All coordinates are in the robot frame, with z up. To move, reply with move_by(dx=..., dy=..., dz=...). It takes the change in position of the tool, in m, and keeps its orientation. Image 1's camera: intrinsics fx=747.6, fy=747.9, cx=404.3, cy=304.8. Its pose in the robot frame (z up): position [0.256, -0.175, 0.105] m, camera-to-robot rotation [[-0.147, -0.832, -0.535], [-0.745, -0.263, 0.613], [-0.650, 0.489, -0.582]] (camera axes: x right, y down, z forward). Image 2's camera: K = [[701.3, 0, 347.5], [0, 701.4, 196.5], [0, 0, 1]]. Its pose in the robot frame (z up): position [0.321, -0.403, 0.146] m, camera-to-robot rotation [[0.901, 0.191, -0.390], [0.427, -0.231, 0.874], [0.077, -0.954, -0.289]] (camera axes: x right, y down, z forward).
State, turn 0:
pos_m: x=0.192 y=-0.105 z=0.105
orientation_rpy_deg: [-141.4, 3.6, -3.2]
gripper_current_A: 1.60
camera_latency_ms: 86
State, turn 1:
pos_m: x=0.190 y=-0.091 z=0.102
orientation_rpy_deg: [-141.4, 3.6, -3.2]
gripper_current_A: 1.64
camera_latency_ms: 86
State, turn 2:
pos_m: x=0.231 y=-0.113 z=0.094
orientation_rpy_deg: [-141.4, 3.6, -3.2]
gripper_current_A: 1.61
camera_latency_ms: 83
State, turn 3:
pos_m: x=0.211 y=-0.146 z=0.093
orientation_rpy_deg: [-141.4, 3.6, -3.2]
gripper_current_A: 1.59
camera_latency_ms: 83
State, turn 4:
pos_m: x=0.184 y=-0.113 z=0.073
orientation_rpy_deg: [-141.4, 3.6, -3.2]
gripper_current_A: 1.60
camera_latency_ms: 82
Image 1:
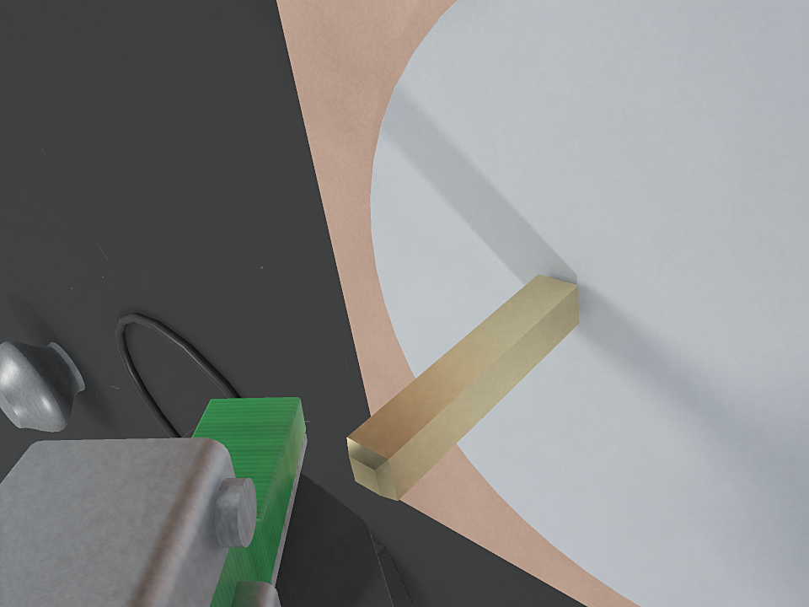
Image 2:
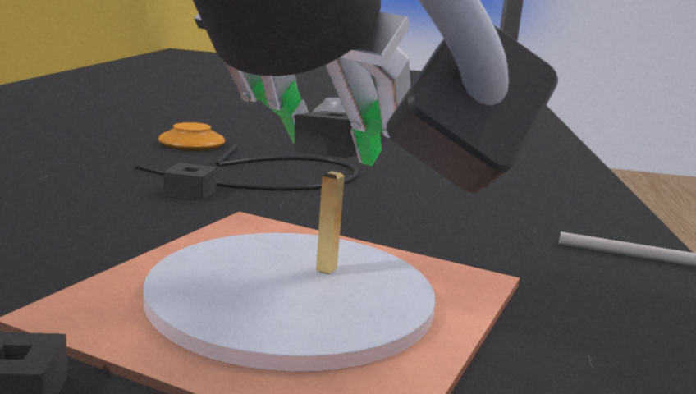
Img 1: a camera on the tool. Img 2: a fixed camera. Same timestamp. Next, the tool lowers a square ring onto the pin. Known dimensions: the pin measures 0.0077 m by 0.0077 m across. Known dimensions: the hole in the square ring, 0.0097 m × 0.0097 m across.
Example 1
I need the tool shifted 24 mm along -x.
move_by(dx=-0.024, dy=0.000, dz=0.000)
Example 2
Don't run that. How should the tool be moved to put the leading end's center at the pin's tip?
move_by(dx=0.000, dy=0.001, dz=-0.010)
